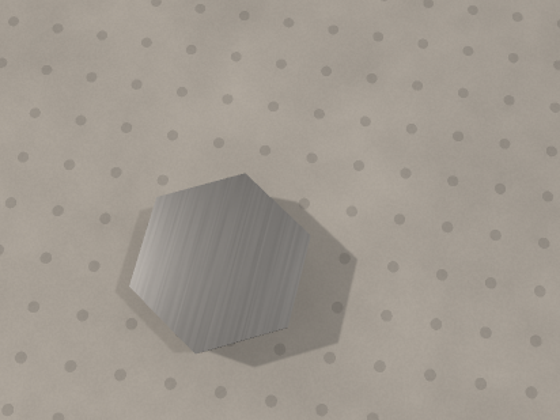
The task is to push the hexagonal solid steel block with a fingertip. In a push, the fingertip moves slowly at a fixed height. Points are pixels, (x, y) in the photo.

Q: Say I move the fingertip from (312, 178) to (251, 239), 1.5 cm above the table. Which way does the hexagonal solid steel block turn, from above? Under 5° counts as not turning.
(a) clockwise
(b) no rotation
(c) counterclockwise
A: b
